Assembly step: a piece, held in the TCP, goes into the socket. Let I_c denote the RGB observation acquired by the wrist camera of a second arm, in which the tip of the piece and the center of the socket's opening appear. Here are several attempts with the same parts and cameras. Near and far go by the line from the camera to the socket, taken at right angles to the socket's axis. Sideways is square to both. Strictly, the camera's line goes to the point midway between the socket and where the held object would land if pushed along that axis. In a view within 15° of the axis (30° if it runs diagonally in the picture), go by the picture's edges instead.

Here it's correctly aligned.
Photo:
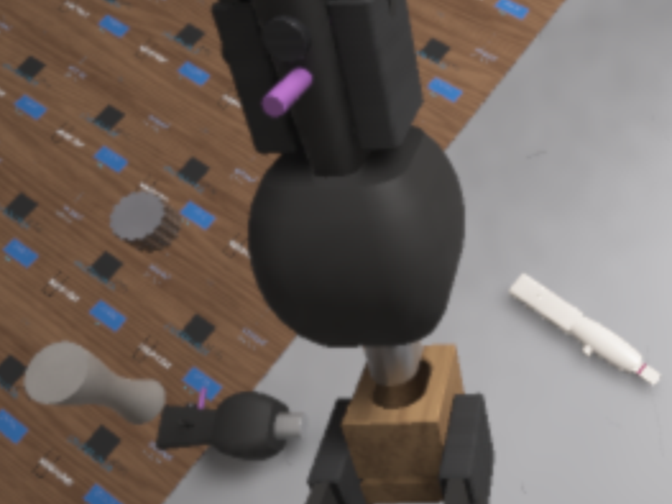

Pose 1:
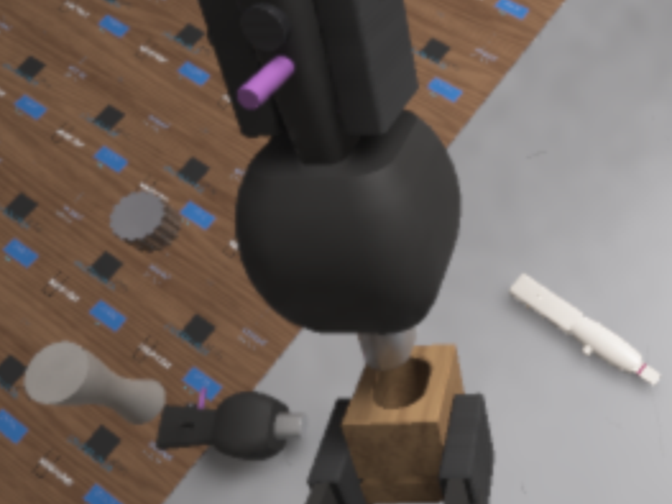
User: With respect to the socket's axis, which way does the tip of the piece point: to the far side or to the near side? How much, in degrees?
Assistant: 3° to the far side

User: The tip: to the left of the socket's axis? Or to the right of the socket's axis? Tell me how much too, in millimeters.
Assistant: 0 mm

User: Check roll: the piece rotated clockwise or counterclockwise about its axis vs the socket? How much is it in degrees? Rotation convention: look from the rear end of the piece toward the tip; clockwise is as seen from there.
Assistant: 3° clockwise

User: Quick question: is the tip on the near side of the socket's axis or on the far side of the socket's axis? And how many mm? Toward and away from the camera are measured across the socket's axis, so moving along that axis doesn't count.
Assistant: 2 mm to the far side
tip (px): (392, 346)

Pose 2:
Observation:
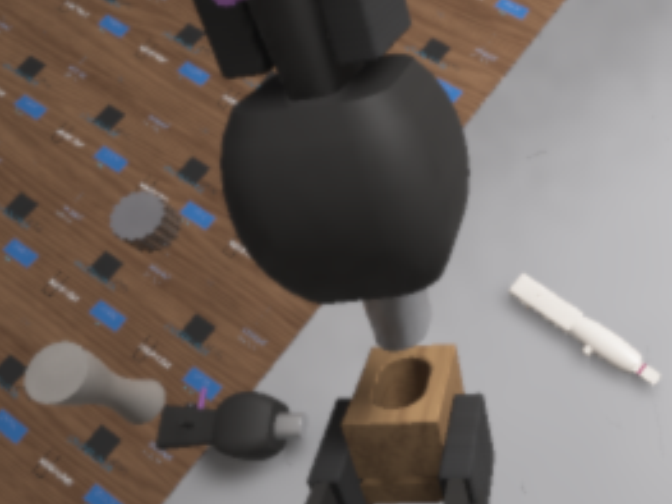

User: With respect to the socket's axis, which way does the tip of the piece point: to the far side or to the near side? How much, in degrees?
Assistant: 4° to the near side

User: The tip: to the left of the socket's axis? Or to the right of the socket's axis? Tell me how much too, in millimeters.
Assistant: 3 mm right

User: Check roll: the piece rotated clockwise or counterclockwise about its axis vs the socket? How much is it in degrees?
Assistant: 0°

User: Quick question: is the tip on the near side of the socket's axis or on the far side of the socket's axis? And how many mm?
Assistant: 9 mm to the near side
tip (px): (406, 328)

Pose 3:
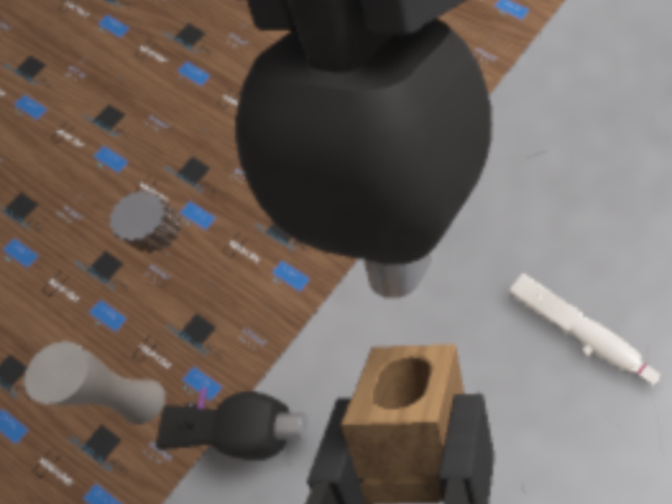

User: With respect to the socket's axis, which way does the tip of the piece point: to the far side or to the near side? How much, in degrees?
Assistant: 10° to the far side

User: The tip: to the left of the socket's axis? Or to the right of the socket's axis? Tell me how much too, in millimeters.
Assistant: 4 mm right

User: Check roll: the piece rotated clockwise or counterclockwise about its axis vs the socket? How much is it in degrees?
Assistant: 15° clockwise

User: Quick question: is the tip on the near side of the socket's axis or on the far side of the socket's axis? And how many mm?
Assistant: 2 mm to the far side
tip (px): (401, 273)

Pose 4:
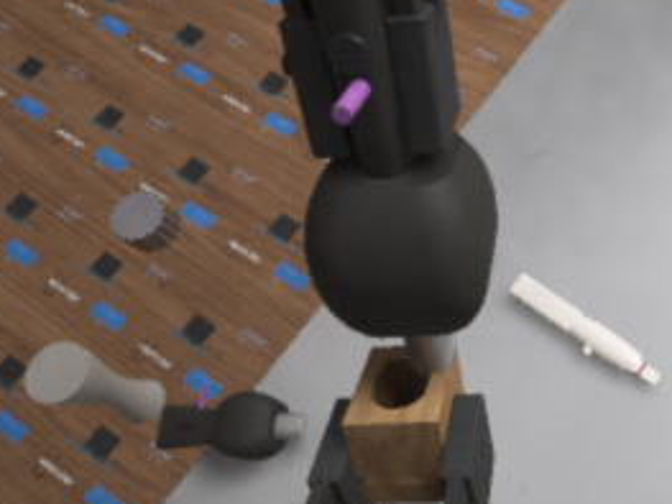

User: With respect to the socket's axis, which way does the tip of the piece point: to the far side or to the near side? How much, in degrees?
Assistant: 0°

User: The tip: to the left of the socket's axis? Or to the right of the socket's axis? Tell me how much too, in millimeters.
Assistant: 7 mm right

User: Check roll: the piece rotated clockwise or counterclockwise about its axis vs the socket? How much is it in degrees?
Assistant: 1° counterclockwise

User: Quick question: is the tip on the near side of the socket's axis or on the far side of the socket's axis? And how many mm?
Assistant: 6 mm to the far side
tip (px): (433, 353)

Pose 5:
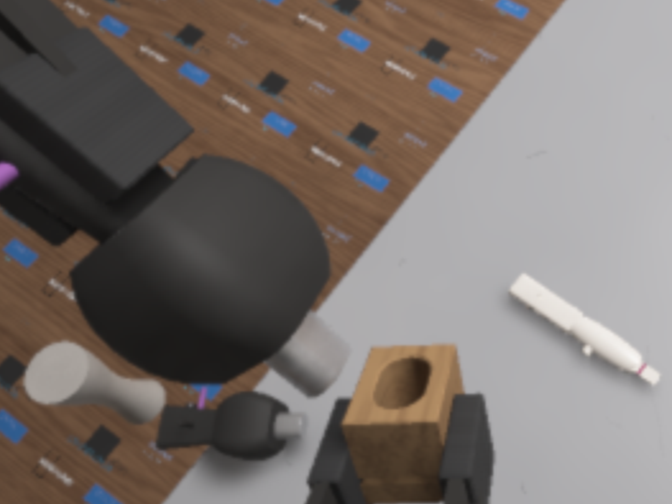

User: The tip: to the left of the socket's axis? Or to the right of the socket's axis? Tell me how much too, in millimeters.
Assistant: 12 mm left

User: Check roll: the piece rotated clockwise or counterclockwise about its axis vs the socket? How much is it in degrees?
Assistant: 7° clockwise

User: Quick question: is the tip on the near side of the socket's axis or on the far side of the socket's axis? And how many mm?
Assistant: 6 mm to the far side
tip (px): (330, 371)

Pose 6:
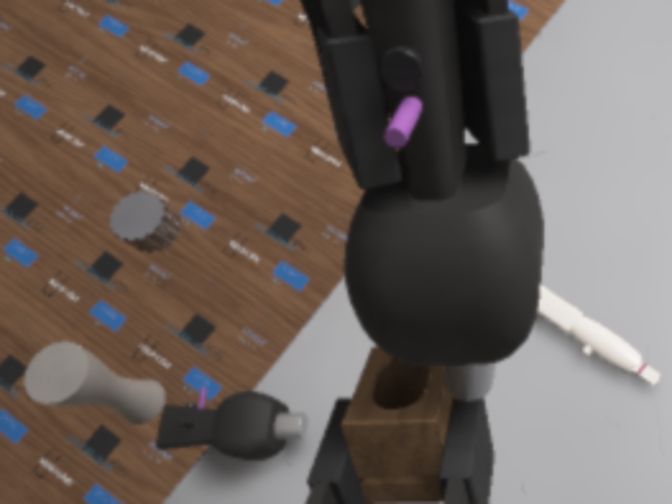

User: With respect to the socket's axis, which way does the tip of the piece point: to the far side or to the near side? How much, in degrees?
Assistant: 1° to the far side

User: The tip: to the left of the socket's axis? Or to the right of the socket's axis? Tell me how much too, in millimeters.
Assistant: 13 mm right

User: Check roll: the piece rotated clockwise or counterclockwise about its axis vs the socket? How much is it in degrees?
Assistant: 0°

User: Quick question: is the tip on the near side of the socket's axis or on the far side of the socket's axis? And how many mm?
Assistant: 5 mm to the near side
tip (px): (472, 377)

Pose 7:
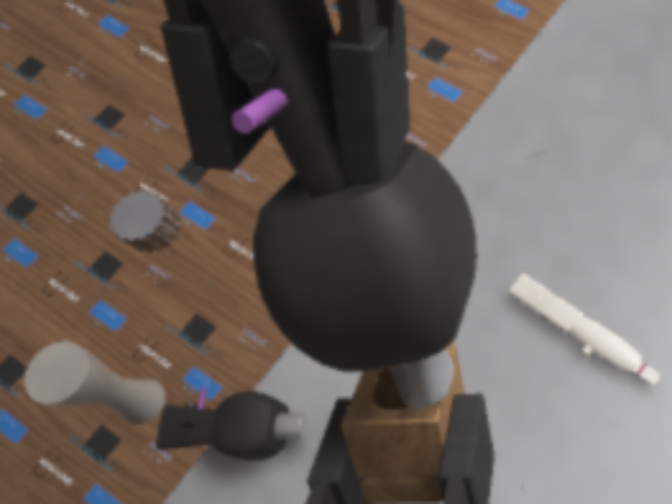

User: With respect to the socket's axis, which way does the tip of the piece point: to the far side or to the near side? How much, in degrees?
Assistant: 8° to the near side

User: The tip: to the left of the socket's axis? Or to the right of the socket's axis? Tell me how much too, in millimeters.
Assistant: 5 mm right

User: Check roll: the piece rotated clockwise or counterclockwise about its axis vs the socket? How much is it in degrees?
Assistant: 1° clockwise

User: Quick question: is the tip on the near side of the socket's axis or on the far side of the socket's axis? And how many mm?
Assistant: 6 mm to the near side
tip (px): (430, 386)
